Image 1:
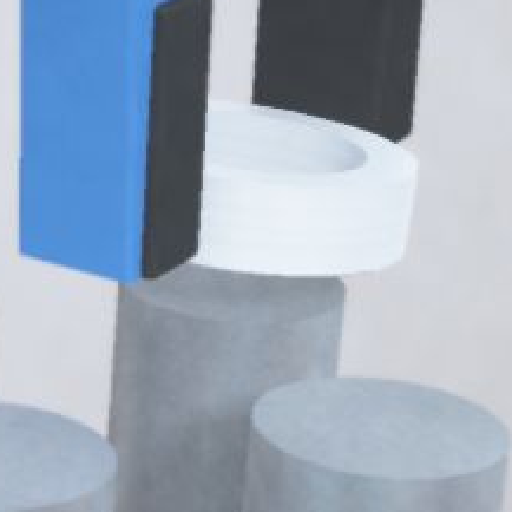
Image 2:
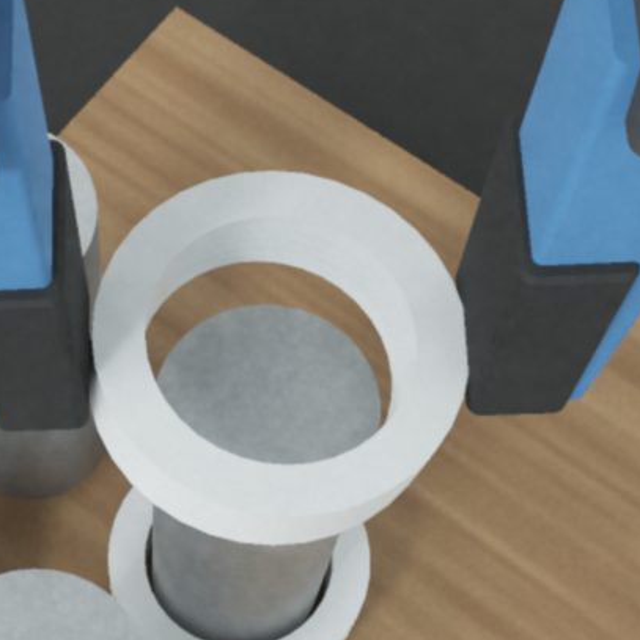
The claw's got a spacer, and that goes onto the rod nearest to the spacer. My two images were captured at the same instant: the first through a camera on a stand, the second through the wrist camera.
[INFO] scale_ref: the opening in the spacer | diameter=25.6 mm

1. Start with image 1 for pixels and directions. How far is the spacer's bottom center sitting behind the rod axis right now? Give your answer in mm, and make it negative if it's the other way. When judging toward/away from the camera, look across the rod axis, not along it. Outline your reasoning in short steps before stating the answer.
Image 1: bottom at (229, 225), rod at (232, 281)
Image 2: bottom at (264, 376), rod at (265, 406)
Let g be the gap along the axis, d the offset away from image 1's camera, and s the offset to the right in image 1
s ≈ -0.8 mm
In image 1 it looks 5.6 mm out along the axis: 0.94 g + 0.34 d = 5.6
In image 2 it looks -0.7 mm across the axis (right is positive): 0.77 d + 0.64 s = -0.7
Solving: g = 6.0 mm, d = -0.2 mm
Final answer: -0.2
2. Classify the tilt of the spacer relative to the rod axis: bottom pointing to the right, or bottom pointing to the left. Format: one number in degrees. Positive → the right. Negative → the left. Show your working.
Bottom at (229, 225)
10 mm back along its center line: (243, 130)
If it were straight, that would be at (237, 132)
The difference has a component of 5.9 px to the right
At about 9.98 px/mm, that's 5.9 / 9.98 = 0.6 mm
Its tail end leans asin(0.6 / 10) = 3° that way, so its bottom points to the left
Final answer: -3
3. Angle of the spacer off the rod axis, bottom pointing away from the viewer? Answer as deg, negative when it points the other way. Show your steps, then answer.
If it were straight, the spacer would be seen about 71° from end-on
It's seen about 76° from end-on
Its tail end leans 76 - 71 = 5° away from the viewer, so its bottom points toward the viewer
Final answer: -5
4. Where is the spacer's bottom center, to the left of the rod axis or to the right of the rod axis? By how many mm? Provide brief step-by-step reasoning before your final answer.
Bottom at (229, 225), rod at (232, 281)
Gap along the axis ≈ 6.1 mm
Pushed straight on, it lands at (224, 281)
Its miss has a component of 8.0 px to the left
Scale that way ≈ 9.79 px/mm
Offset = 8.0 / 9.79 = 0.8 mm
Final answer: left, 0.8 mm
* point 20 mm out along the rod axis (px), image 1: (249, 95)
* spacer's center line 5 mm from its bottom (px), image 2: (273, 355)
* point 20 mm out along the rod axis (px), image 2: (281, 318)
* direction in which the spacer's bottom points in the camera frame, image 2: [-0.01, 0.29, 0.96]
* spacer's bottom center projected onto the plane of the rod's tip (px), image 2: (260, 400)
